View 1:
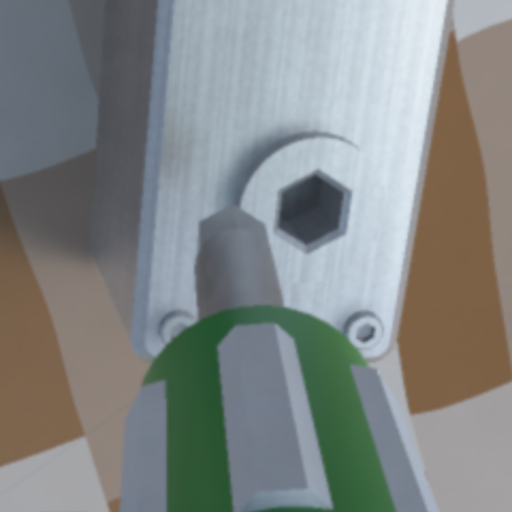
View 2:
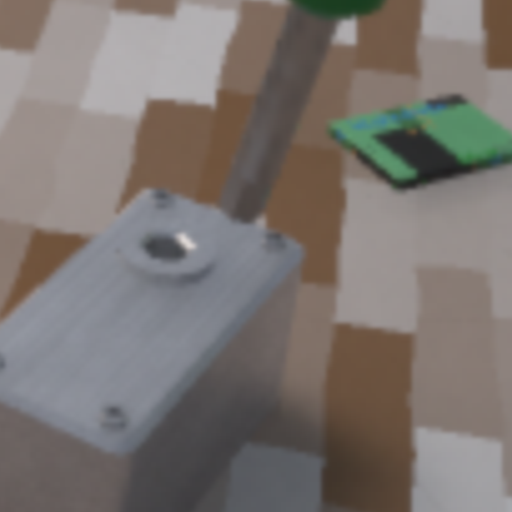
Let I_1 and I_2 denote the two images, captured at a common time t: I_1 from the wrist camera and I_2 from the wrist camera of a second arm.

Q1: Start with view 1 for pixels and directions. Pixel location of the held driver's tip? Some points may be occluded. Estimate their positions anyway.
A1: (230, 239)
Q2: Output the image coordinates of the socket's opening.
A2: (312, 212)
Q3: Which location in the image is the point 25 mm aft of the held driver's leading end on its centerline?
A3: (241, 315)
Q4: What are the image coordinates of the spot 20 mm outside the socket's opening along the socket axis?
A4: (363, 269)
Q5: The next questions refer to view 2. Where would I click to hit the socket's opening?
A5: (166, 245)
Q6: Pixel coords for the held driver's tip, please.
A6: (239, 210)
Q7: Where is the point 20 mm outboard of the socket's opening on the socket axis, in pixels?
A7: (177, 154)
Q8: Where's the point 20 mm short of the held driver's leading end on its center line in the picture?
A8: (272, 124)
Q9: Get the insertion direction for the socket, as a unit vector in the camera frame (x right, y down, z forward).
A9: [-0.04, 0.87, 0.50]
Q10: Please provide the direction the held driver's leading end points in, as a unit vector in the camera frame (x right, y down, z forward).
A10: [-0.18, 0.78, 0.60]
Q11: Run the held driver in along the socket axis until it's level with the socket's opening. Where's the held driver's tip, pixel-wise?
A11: (229, 274)
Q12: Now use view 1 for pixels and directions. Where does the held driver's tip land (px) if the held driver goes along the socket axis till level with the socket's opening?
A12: (203, 201)
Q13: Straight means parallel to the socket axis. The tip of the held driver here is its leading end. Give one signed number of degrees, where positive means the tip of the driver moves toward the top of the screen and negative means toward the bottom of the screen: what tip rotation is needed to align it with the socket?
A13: 2
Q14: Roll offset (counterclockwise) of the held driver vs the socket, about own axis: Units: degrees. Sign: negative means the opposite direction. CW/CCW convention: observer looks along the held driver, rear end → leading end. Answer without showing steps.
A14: 2
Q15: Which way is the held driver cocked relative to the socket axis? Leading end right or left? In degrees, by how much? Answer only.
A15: 11 degrees right
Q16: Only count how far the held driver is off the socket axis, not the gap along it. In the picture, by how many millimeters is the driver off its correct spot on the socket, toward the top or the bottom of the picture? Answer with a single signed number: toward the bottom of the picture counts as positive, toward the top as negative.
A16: -1.9 mm
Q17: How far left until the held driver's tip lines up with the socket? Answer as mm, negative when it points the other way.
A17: -13.4
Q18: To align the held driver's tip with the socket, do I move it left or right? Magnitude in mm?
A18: 13.4 mm right
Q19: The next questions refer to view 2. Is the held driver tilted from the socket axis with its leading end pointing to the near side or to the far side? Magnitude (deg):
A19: 6 degrees to the far side
